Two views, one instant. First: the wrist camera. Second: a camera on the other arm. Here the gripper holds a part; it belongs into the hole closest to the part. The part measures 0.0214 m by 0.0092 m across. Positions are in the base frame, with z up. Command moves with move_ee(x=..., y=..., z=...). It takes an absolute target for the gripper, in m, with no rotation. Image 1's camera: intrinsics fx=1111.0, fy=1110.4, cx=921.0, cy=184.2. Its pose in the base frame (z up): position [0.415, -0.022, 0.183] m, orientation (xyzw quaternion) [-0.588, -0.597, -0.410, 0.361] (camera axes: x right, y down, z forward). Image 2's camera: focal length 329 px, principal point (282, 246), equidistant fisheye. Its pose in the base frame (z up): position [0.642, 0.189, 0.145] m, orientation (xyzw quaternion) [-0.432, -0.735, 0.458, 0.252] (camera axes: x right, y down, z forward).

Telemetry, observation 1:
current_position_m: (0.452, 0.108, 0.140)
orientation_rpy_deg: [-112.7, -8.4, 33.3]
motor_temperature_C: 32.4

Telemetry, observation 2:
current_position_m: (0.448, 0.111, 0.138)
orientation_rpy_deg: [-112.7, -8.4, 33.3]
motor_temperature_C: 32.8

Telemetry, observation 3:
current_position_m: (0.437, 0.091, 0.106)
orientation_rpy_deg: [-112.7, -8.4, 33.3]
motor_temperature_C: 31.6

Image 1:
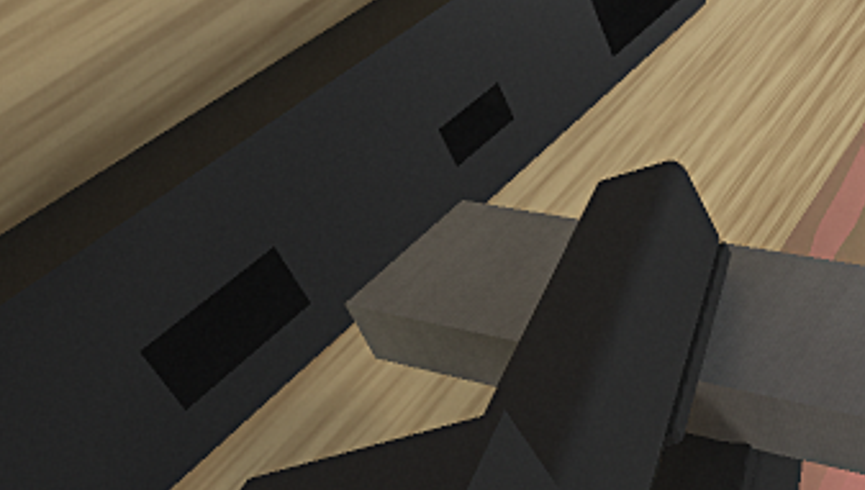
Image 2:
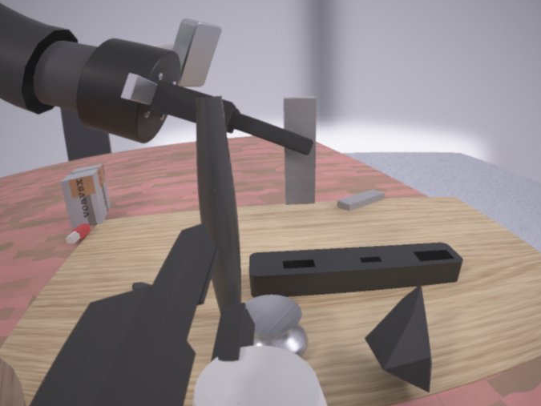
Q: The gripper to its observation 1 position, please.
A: move_ee(x=0.452, y=0.108, z=0.140)
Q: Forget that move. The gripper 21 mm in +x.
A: move_ee(x=0.458, y=0.091, z=0.106)
